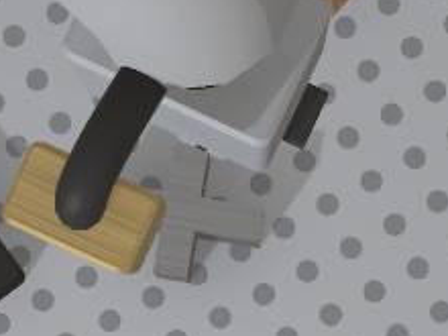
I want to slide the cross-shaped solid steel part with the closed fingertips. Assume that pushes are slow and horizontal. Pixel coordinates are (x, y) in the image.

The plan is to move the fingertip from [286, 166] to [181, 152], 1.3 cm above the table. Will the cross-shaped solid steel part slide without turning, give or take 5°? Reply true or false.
false
